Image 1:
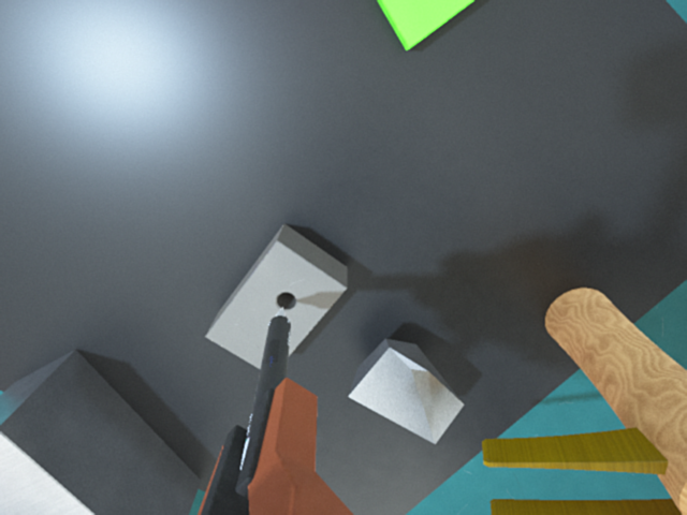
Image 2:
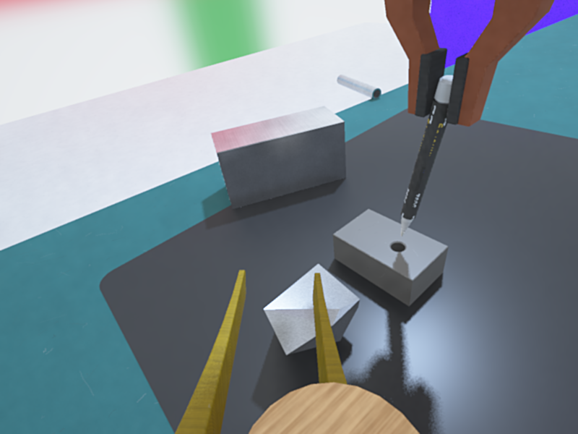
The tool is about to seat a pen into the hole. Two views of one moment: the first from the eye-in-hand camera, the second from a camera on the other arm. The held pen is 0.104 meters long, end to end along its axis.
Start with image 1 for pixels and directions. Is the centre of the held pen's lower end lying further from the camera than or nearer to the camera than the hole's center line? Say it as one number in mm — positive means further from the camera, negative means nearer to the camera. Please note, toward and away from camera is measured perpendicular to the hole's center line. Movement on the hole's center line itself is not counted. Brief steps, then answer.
Image 1: leading end at (282, 308), hole at (286, 301)
Image 2: leading end at (401, 235), hole at (398, 246)
Let g be the gap along the axis, d the offset away from image 1's camera, and s the offset to the right in image 1
s ≈ -1.1 mm
In image 1 it looks 3.4 mm out along the axis: 0.5 g + 0.87 d = 3.4
In image 2 it looks 7.3 mm out along the axis: 0.74 g + 0.13 d - 0.66 s = 7.3
Solving: g = 9.1 mm, d = -1.3 mm
=> -1.3

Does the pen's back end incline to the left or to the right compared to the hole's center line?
Right

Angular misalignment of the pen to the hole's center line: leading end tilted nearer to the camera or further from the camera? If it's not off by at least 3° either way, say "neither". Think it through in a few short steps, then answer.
If it were straight, the pen would be seen about 31° from end-on
It's seen about 22° from end-on
Its back end leans 31 - 22 = 9° nearer to the camera, so its leading end points further from the camera
=> Further
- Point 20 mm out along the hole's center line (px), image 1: (280, 323)
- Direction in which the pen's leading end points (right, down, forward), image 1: [-0.08, -0.27, 0.96]
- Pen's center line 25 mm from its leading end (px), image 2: (410, 208)
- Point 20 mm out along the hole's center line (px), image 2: (400, 223)
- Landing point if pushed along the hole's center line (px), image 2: (400, 246)
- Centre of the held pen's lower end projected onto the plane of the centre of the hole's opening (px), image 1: (285, 298)

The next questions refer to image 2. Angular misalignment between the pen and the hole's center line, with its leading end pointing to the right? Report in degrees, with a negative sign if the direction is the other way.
-8

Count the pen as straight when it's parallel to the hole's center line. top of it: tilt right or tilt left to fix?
left

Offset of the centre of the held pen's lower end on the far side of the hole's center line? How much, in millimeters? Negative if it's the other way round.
0.8
